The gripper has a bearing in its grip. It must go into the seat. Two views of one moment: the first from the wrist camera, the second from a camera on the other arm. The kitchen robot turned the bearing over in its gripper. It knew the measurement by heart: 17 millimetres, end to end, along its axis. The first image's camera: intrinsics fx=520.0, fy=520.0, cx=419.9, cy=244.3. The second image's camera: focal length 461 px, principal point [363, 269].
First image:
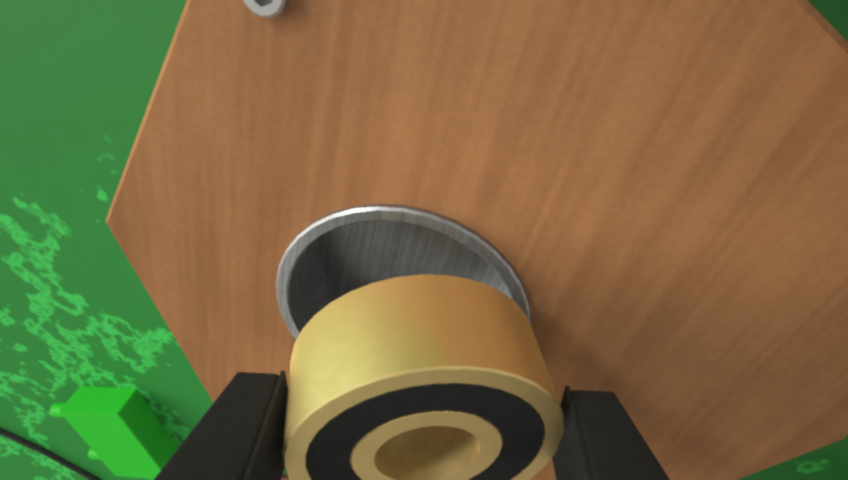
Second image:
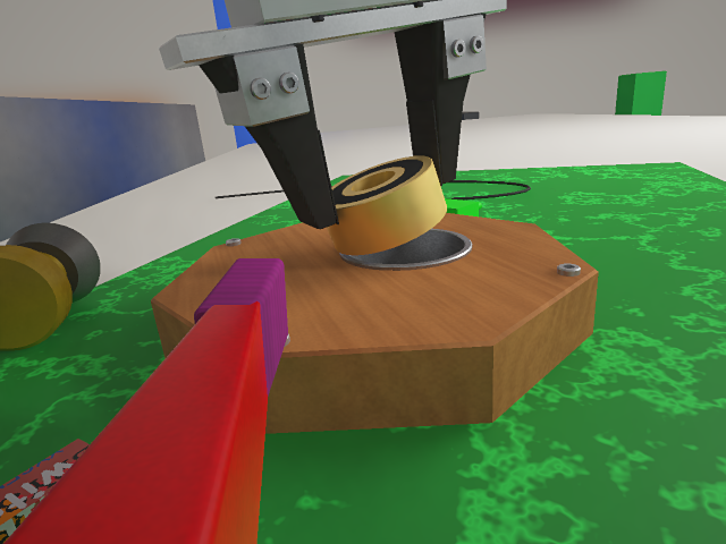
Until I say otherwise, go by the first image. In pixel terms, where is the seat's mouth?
[398, 318]
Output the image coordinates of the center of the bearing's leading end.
[414, 363]
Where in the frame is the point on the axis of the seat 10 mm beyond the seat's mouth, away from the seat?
[386, 358]
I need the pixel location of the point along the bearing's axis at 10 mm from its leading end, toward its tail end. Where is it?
[421, 413]
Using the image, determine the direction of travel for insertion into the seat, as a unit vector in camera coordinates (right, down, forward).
[0.17, -0.58, 0.80]
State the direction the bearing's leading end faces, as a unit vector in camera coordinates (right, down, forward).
[-0.12, -0.64, 0.76]
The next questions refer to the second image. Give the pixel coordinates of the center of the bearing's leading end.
[389, 224]
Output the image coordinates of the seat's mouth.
[404, 244]
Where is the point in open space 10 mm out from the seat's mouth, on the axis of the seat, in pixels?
[403, 217]
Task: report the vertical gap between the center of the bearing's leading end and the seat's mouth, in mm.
8
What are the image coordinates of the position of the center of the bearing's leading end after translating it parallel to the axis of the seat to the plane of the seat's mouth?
[390, 246]
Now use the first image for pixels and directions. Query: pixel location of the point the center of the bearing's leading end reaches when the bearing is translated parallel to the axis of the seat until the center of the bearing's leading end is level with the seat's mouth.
[422, 330]
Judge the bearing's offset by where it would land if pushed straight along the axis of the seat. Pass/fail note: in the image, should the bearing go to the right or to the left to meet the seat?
To the left
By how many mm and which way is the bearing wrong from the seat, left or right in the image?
5 mm right
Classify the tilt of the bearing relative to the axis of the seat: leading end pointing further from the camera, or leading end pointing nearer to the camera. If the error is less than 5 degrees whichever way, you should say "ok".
ok
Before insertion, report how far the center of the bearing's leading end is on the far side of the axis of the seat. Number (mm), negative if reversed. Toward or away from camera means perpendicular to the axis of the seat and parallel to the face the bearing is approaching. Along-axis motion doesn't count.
2
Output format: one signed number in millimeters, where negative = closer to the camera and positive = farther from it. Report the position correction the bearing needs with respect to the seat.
-2
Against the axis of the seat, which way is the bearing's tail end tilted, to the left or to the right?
Right
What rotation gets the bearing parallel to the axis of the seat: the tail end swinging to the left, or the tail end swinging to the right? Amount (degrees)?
17 degrees left
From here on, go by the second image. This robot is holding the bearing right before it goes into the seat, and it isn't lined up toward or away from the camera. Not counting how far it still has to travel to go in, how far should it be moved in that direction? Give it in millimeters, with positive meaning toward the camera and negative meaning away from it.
-1 mm
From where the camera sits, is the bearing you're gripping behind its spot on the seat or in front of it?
In front
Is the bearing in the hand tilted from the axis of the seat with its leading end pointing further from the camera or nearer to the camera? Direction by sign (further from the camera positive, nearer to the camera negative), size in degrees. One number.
7
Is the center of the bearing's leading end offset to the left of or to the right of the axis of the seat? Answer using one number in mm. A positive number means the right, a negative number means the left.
-5
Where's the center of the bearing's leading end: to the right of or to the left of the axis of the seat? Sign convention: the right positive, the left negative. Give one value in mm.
-5
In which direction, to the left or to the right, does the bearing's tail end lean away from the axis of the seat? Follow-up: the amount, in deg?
16 degrees left
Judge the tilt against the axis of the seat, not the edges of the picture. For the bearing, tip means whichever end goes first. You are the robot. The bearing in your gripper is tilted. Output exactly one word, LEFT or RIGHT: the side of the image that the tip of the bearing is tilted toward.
RIGHT
